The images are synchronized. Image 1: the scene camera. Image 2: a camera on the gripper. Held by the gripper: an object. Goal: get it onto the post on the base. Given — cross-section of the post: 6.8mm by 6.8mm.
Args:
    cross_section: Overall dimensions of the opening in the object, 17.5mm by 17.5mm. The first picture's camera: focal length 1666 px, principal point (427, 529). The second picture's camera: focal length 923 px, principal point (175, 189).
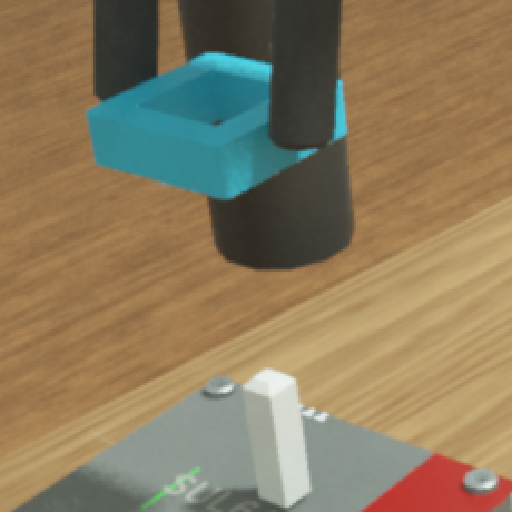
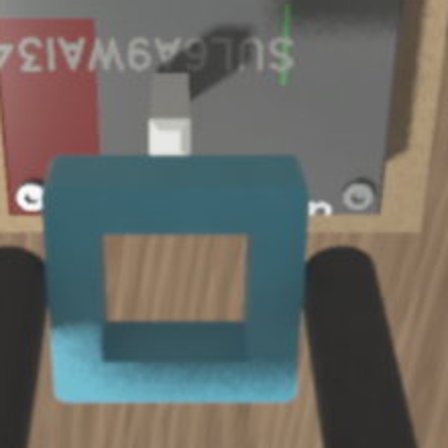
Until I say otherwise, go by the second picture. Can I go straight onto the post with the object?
Yes. It's lined up and straight, so slide it straight on.
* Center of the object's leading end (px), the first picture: (221, 148)
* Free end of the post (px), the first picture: (267, 375)
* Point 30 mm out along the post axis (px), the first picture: (245, 220)
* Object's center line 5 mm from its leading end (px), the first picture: (217, 119)
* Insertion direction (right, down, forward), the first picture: [0.07, 0.81, 0.58]
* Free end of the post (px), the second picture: (169, 141)
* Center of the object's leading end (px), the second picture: (175, 262)
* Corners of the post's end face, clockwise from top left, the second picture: (159, 131), (180, 131), (180, 151), (159, 151)
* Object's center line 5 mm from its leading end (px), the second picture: (175, 283)
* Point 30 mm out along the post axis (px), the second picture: (169, 226)
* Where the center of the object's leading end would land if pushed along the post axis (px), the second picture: (174, 129)
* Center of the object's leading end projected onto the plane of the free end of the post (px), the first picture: (256, 380)
